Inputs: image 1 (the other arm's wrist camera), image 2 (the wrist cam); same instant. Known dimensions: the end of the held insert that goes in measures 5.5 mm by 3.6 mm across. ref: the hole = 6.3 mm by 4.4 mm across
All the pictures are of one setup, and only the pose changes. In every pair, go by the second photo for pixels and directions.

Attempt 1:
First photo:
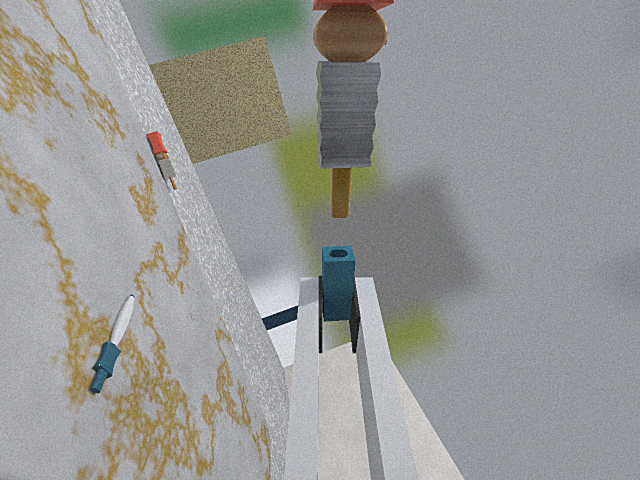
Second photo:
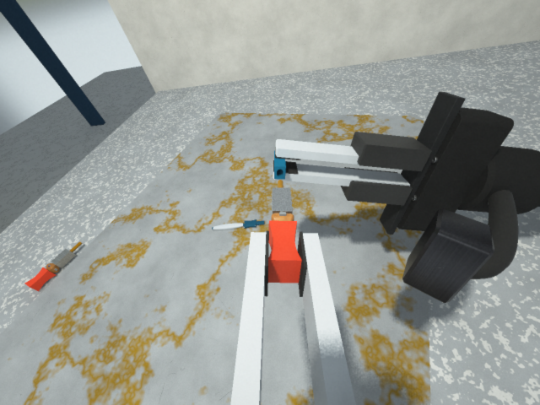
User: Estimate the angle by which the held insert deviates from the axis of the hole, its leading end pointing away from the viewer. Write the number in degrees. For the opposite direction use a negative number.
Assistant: 0

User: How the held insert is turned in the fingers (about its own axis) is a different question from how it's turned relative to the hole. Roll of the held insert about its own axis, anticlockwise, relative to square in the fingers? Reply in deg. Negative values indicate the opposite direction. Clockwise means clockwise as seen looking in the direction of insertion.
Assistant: 0

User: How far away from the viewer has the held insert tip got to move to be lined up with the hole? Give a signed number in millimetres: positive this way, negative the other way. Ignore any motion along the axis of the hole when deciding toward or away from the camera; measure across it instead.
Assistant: 0.0
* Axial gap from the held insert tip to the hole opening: 14.4 mm

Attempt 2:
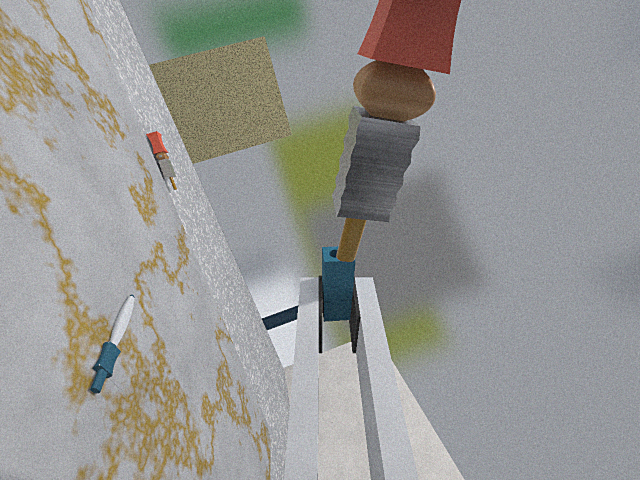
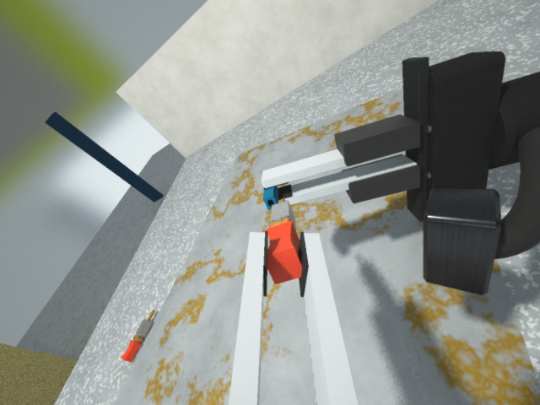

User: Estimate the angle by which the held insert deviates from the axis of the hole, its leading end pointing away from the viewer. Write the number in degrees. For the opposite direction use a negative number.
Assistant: +9

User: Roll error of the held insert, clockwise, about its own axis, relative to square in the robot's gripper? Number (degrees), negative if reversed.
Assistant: -22

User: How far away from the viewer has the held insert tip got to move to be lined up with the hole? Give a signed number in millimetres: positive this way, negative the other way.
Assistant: +4.1
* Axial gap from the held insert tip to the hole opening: 5.7 mm

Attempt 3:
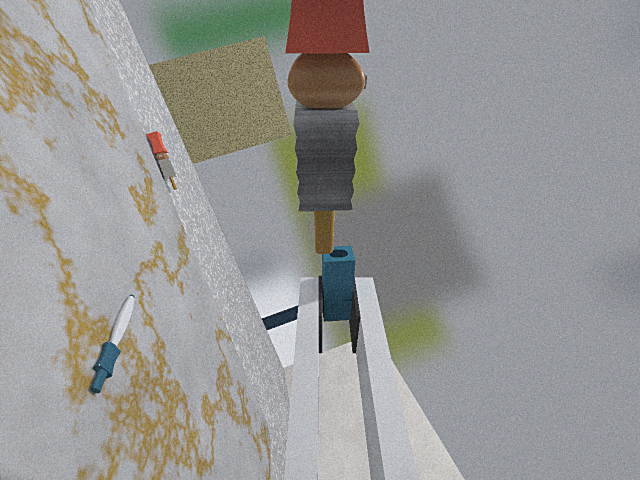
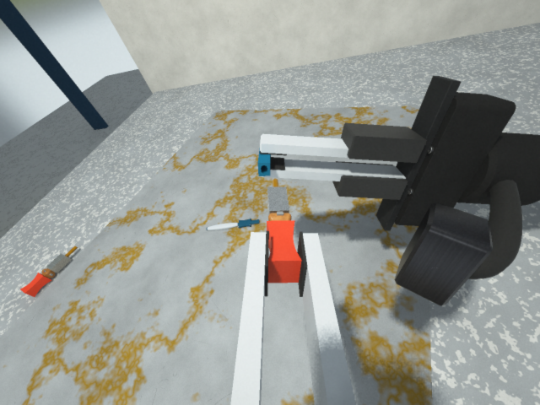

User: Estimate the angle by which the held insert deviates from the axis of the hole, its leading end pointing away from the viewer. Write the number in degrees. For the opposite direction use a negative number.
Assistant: 0

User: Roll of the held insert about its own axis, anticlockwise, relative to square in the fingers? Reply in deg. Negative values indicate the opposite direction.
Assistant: 0

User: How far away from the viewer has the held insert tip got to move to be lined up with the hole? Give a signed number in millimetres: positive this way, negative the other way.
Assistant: -5.2
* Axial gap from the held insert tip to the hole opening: 7.1 mm

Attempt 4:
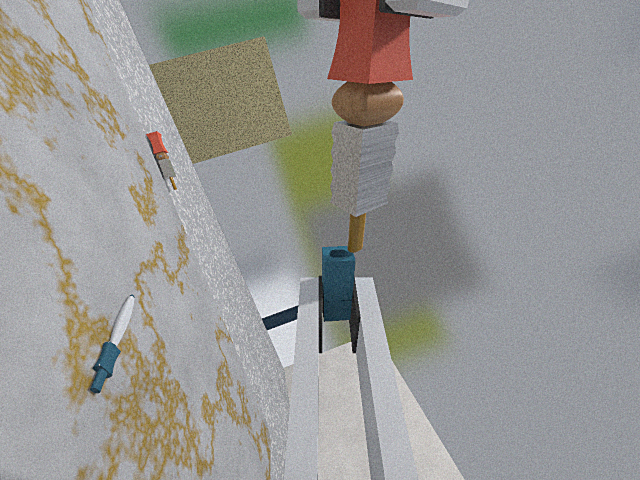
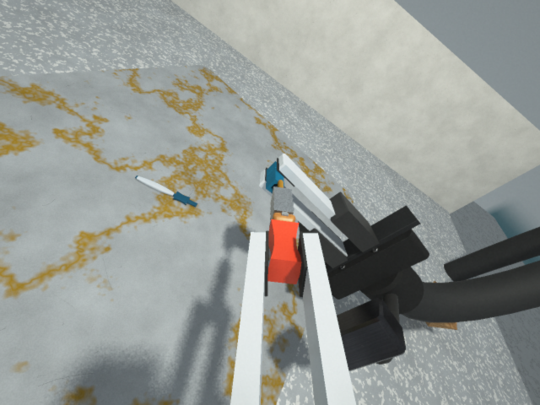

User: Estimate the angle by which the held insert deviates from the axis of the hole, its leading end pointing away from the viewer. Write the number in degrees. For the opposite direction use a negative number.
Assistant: 0

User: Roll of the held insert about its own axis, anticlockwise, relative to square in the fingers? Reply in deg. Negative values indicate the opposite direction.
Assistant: -8

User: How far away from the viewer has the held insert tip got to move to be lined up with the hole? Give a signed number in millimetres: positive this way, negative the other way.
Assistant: +4.1
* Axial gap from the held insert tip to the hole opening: 1.4 mm

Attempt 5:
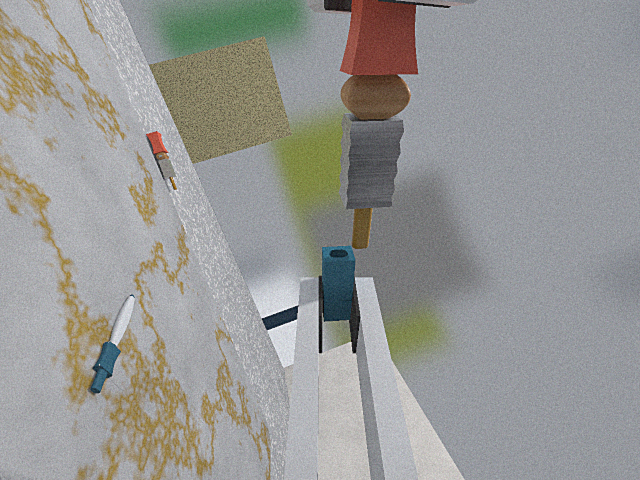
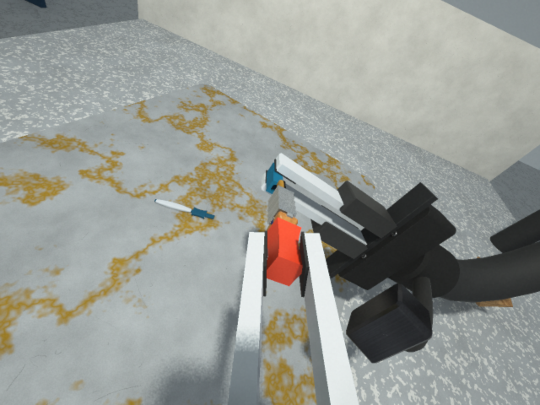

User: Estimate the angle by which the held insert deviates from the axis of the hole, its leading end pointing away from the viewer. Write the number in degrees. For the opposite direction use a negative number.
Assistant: 0

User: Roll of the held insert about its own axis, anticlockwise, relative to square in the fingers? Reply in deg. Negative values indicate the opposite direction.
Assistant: -28

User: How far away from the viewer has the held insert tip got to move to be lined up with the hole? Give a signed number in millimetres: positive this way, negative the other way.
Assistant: +5.7
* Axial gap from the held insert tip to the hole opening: 2.9 mm
